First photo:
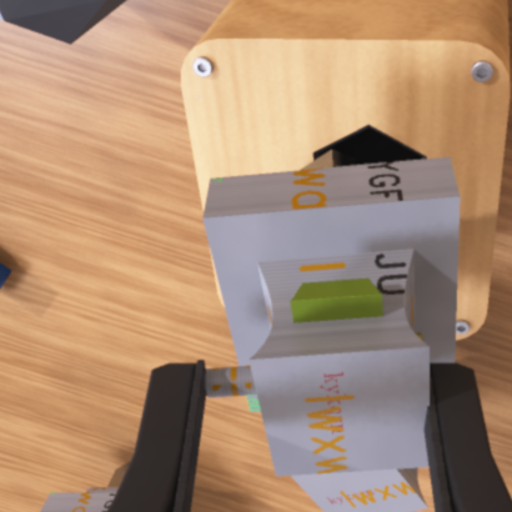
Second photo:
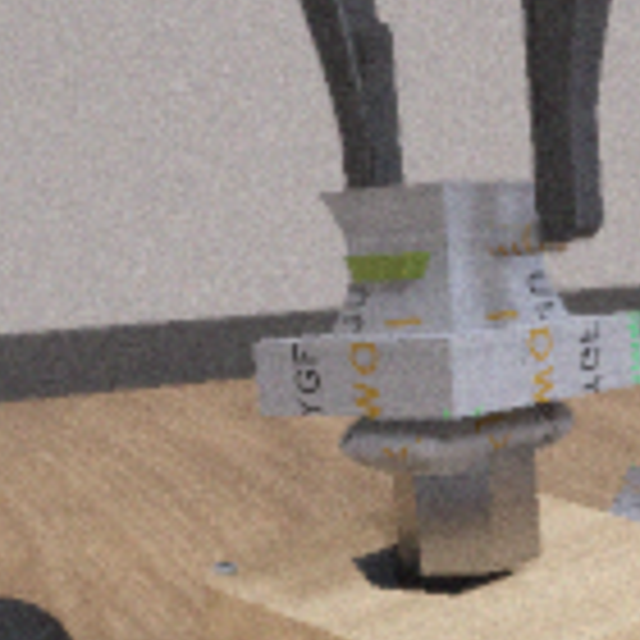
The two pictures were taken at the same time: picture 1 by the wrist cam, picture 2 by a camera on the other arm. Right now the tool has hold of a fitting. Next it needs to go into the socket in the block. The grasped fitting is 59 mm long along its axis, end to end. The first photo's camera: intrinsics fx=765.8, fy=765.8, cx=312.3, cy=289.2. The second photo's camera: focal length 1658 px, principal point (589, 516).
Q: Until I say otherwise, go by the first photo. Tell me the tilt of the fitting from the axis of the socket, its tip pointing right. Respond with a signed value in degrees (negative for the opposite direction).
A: -11
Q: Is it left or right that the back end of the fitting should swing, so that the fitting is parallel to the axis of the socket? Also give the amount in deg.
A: 11 degrees left
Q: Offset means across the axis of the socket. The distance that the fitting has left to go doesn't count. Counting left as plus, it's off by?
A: 6.0 mm
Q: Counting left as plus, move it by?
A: -6.0 mm
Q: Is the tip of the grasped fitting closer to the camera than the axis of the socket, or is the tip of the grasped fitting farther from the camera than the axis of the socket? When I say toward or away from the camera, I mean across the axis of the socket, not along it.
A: Farther
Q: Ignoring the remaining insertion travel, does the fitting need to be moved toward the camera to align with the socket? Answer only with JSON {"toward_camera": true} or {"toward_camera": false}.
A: {"toward_camera": true}
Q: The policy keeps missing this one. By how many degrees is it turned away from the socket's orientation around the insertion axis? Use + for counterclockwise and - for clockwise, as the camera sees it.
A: 2°
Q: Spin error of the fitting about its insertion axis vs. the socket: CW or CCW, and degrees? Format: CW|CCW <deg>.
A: CCW 2
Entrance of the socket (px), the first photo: (369, 183)
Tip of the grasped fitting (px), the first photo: (336, 194)
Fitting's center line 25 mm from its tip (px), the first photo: (339, 271)
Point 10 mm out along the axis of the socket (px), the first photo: (363, 209)
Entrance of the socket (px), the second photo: (432, 566)
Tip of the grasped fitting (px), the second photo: (470, 561)
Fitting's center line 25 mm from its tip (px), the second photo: (458, 407)
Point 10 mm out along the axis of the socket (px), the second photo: (433, 508)
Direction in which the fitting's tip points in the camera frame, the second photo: [0.06, 0.98, 0.16]
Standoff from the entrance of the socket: 2.2 mm
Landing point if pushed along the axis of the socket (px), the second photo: (470, 574)
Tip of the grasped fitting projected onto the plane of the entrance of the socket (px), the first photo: (338, 189)
